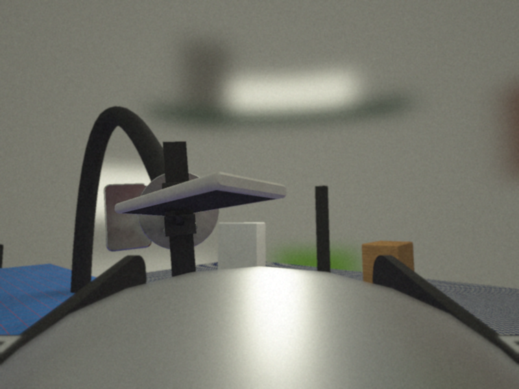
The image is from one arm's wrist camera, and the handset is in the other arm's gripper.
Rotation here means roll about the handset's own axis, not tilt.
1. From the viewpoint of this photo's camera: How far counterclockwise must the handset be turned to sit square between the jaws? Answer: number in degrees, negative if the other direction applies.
7
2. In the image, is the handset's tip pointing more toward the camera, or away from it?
Toward
